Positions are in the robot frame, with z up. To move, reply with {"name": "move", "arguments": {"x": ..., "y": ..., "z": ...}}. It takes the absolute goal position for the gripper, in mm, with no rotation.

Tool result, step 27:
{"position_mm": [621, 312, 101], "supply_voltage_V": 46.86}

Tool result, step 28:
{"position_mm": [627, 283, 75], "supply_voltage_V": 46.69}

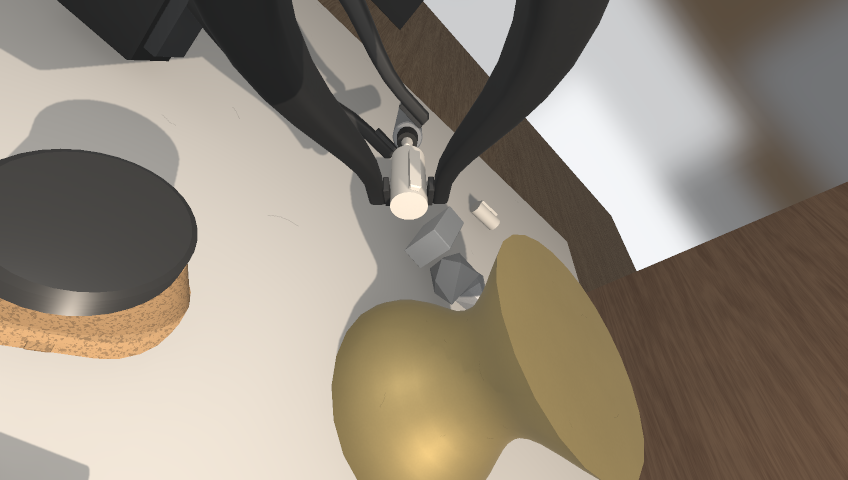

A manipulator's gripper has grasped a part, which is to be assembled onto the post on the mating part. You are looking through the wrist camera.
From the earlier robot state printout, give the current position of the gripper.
[627, 283, 75]
